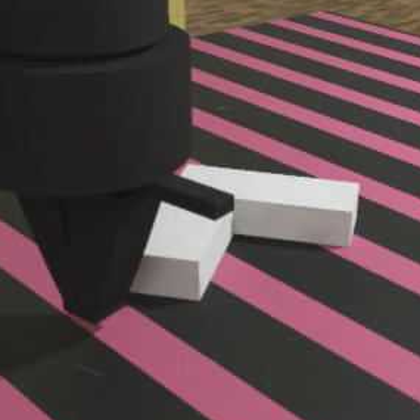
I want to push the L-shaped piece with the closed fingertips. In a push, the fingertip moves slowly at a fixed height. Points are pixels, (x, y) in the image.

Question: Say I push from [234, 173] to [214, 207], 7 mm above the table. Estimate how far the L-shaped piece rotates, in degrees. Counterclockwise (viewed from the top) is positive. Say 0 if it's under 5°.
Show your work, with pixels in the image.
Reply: In the image, it goes mostly down.
The center of mass is at [234, 218].
The push's line passes left of the center of mass.
Pushing down, left of the center of mass, turns it counterclockwise.
Answer: 9
